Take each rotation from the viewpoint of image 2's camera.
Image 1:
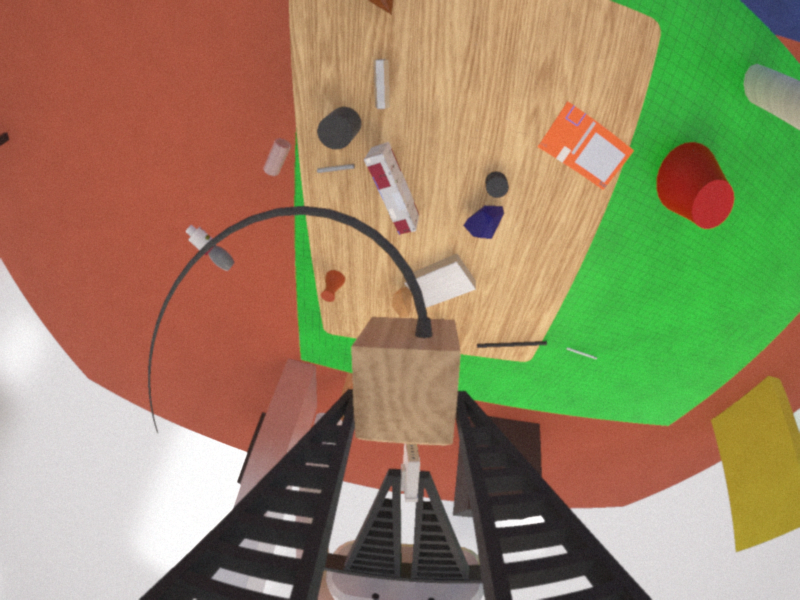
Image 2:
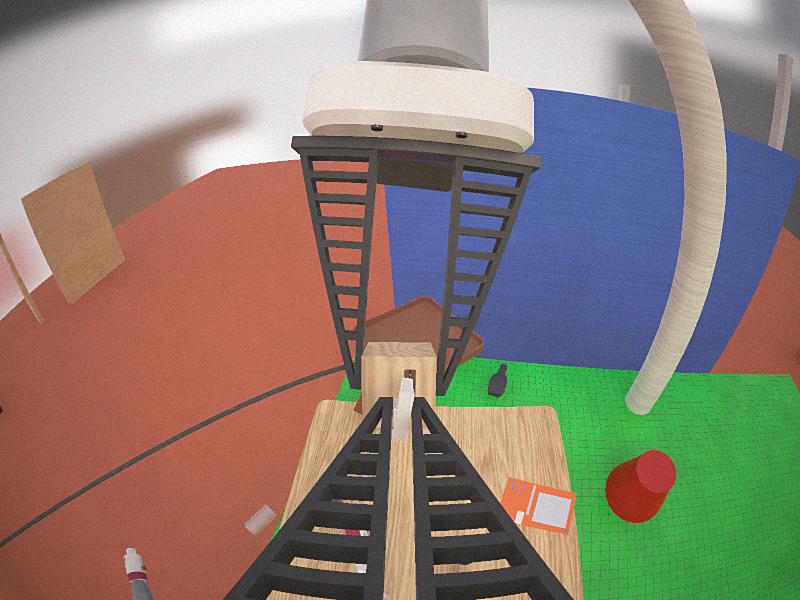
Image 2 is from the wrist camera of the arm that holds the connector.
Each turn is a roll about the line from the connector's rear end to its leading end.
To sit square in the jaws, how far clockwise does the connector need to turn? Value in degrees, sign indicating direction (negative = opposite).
-10
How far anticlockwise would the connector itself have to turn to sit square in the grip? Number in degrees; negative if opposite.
10
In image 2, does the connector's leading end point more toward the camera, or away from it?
Away
